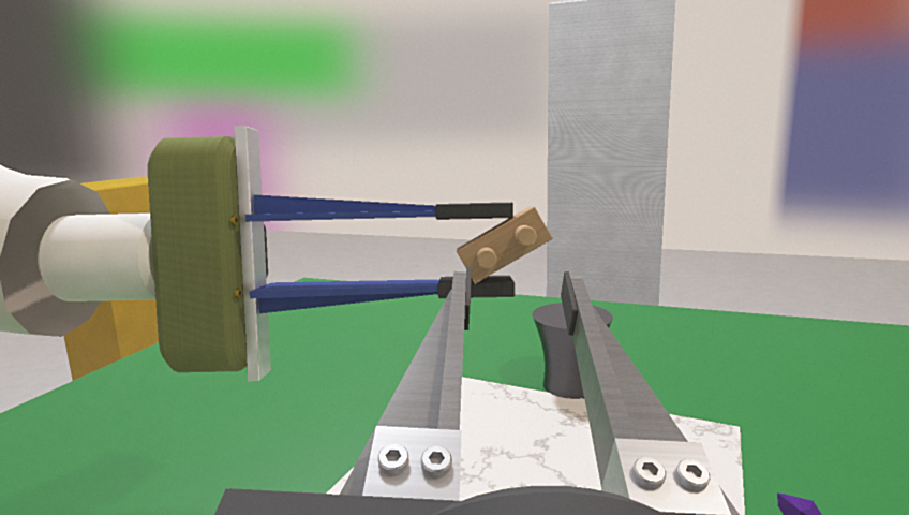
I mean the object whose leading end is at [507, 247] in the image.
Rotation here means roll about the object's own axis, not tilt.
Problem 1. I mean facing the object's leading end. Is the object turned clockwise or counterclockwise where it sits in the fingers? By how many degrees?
29 degrees counterclockwise
